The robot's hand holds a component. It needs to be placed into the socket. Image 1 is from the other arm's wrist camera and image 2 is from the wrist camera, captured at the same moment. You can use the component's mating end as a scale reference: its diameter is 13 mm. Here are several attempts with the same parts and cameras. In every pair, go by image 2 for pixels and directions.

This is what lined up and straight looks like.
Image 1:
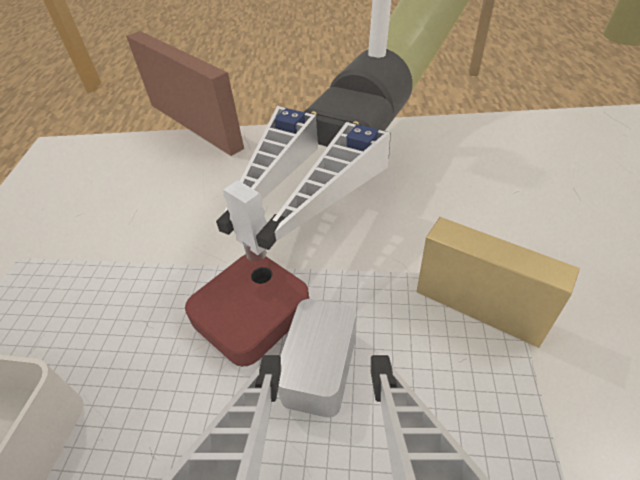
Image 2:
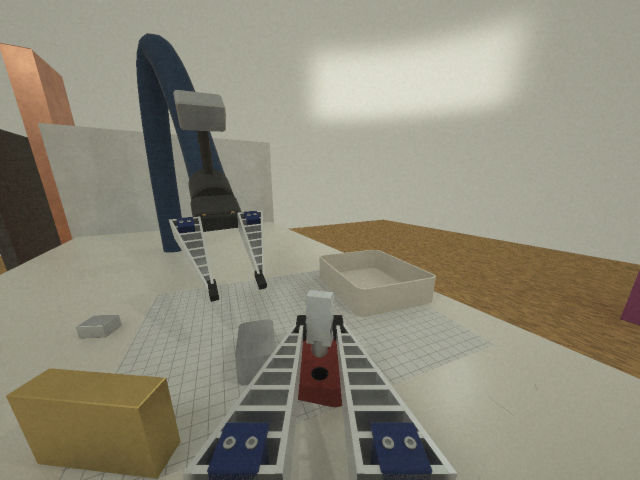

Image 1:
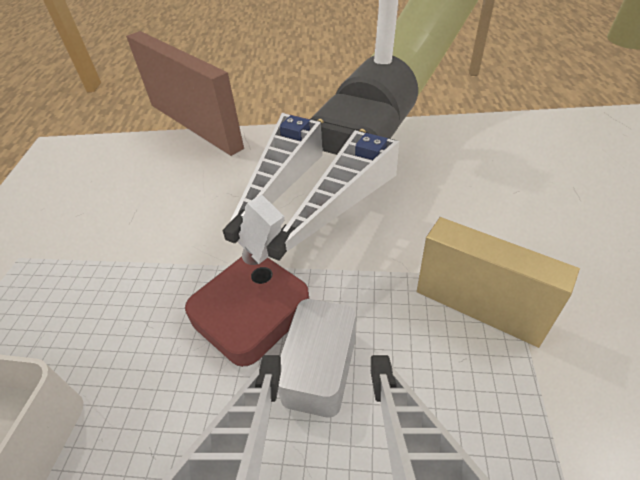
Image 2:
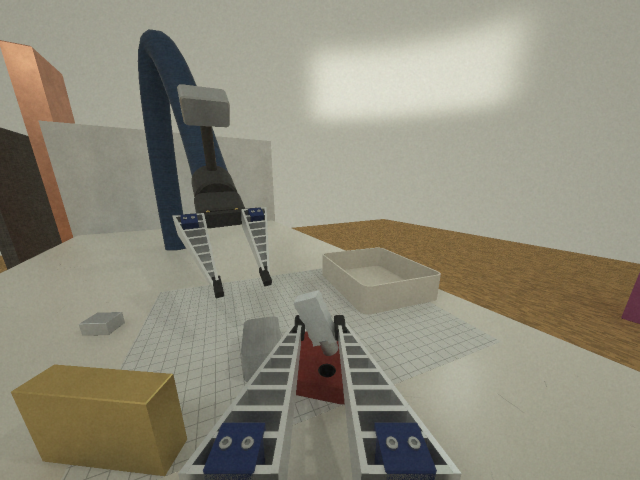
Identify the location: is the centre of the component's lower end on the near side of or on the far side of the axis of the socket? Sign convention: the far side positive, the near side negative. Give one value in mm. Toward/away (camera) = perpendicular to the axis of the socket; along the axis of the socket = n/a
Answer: 1.4
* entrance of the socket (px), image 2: (326, 370)
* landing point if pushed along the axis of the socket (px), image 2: (330, 369)
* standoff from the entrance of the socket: 18.5 mm

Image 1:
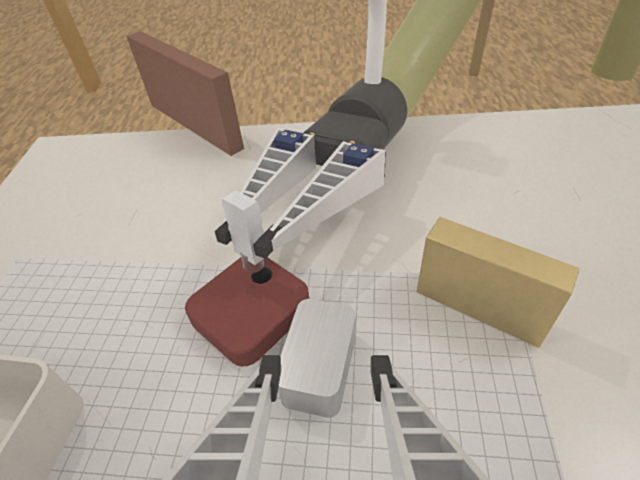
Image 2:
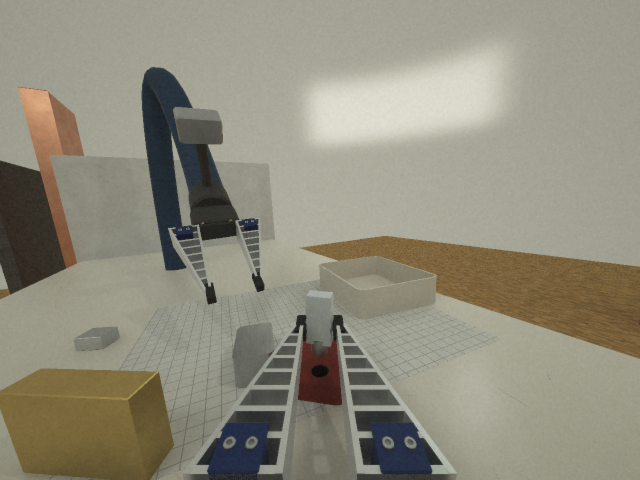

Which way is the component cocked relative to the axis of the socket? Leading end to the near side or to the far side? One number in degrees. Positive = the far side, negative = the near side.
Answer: 5.0

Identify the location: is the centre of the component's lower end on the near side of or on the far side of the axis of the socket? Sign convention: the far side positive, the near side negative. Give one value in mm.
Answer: 4.2
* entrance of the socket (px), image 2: (319, 370)
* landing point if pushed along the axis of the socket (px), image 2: (320, 367)
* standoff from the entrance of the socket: 13.9 mm

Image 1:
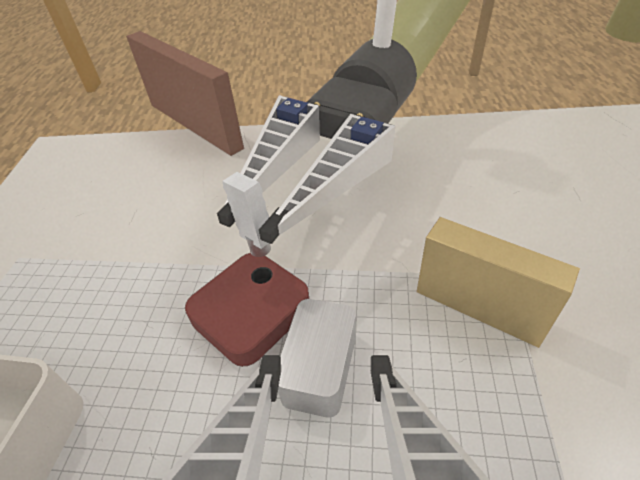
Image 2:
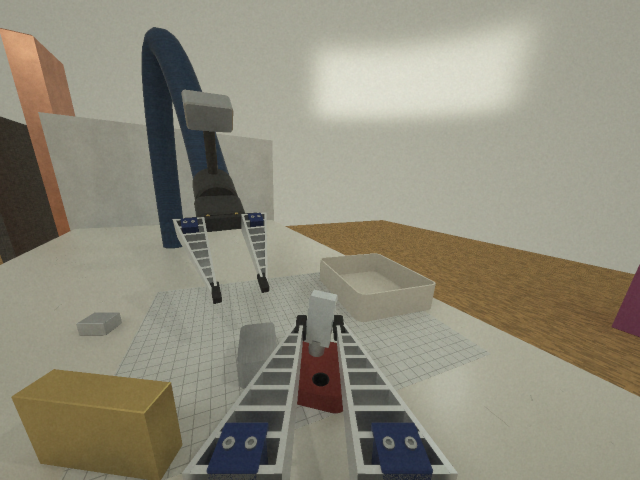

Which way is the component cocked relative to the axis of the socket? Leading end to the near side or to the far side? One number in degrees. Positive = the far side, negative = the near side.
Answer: 1.1

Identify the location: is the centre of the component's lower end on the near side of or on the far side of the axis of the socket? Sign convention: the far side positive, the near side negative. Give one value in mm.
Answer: 0.2
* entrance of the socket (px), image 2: (320, 379)
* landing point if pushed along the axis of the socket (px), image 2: (315, 378)
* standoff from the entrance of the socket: 27.5 mm

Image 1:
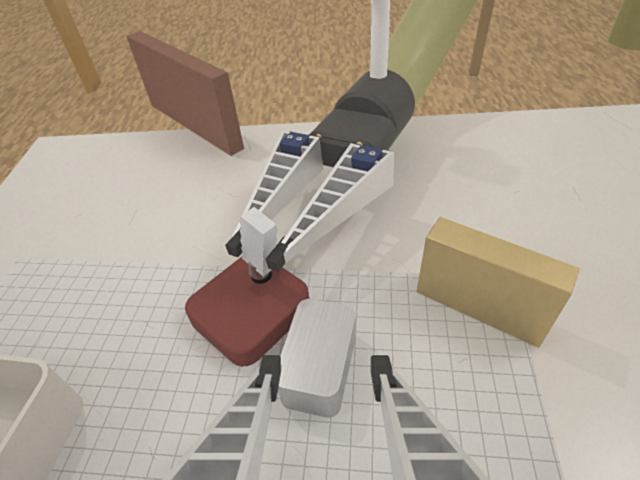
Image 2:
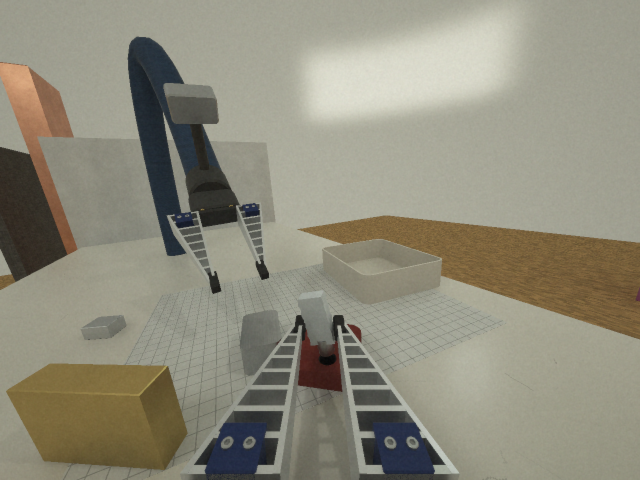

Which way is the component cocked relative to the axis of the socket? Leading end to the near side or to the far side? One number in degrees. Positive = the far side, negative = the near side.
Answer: -0.4

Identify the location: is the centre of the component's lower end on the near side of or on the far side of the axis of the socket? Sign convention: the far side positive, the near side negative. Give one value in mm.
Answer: 1.7
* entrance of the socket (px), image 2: (327, 358)
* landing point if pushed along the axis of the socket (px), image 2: (327, 357)
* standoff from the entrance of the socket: 5.6 mm
